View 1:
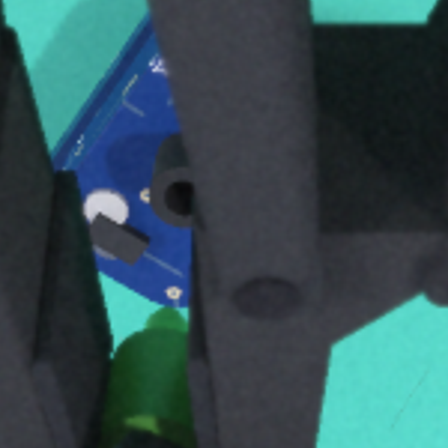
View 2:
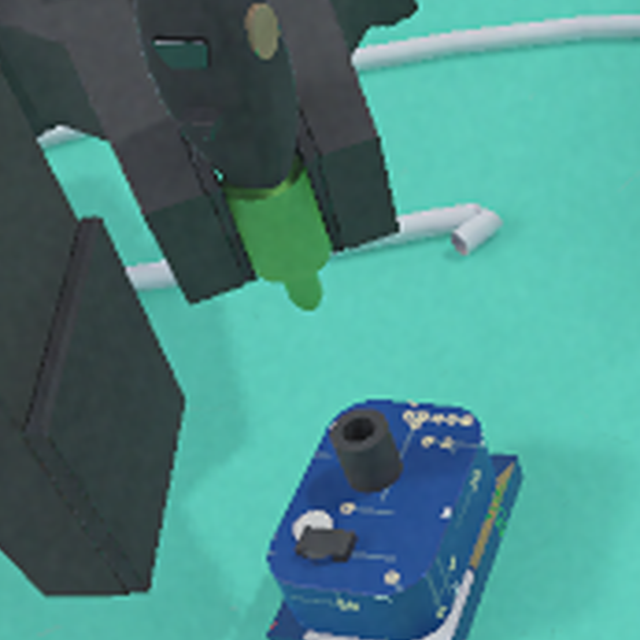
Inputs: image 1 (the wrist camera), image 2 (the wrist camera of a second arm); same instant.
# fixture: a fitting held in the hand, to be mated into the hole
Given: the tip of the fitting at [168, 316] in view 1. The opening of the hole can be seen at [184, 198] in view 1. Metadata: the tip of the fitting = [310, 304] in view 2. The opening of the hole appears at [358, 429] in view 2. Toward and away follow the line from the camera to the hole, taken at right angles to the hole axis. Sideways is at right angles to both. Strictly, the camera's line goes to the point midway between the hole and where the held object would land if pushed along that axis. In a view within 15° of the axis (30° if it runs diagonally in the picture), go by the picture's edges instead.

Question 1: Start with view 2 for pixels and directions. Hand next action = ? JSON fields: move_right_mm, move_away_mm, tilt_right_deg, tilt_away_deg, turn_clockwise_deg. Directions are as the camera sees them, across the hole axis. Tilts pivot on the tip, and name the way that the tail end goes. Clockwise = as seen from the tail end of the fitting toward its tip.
{"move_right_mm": -0.1, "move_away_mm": -0.1, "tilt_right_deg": -1, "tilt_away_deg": 1, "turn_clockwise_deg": 0}
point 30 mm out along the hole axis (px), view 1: [163, 341]
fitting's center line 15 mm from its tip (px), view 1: [157, 406]
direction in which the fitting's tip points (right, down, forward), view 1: [-0.03, -0.63, 0.78]
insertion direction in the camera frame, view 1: [-0.02, -0.61, 0.79]
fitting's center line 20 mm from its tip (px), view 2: [267, 188]
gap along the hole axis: 25.4 mm
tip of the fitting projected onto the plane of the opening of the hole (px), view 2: [359, 428]
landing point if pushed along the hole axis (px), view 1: [185, 198]
